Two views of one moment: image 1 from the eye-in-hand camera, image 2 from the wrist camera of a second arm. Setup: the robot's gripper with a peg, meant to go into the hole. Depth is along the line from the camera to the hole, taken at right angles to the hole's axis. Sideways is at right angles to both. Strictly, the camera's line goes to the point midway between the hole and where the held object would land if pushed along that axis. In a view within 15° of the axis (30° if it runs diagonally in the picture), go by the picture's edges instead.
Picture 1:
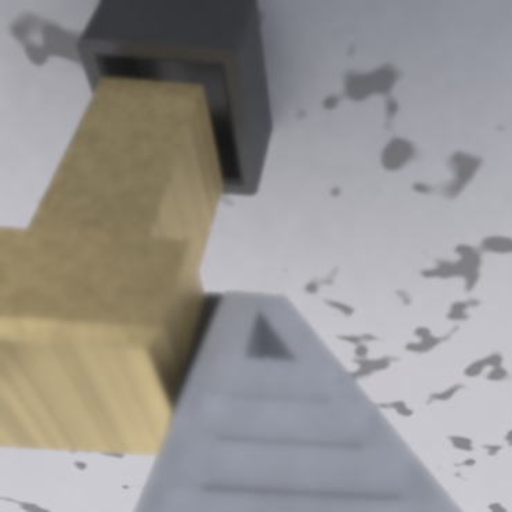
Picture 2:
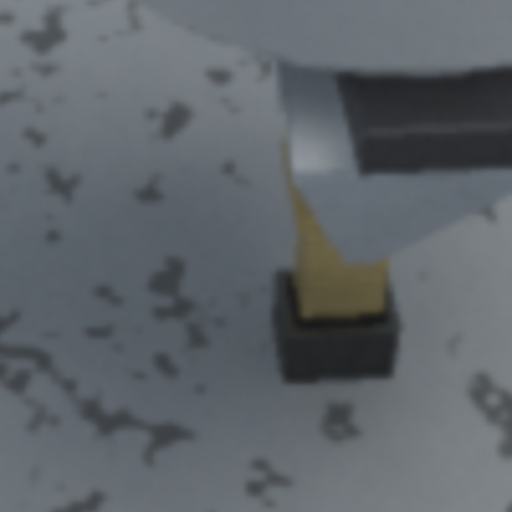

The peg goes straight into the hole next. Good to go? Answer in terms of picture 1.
Yes. It's lined up and straight, so guide it straight in.
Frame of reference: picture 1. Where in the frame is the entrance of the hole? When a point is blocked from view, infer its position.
[175, 124]
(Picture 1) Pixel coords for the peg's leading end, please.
[167, 133]
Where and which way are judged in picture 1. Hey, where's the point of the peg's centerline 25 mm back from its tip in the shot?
[82, 358]
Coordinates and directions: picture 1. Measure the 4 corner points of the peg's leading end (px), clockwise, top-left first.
[109, 79], [199, 86], [219, 180], [139, 174]
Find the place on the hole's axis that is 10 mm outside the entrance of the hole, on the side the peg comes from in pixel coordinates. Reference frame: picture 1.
[148, 200]
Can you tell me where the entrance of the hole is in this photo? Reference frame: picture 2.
[337, 300]
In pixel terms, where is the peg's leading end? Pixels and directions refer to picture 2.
[336, 294]
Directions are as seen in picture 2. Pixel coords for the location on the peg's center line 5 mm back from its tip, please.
[339, 269]
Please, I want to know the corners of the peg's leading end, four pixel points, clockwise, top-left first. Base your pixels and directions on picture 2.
[296, 277], [369, 273], [378, 312], [303, 316]
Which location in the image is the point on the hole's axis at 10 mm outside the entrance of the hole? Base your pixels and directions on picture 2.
[342, 249]
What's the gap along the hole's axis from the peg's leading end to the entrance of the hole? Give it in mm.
1.5 mm
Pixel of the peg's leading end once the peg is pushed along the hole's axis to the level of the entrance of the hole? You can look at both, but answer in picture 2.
[336, 301]
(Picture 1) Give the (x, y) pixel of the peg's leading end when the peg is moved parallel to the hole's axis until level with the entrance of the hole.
[171, 122]
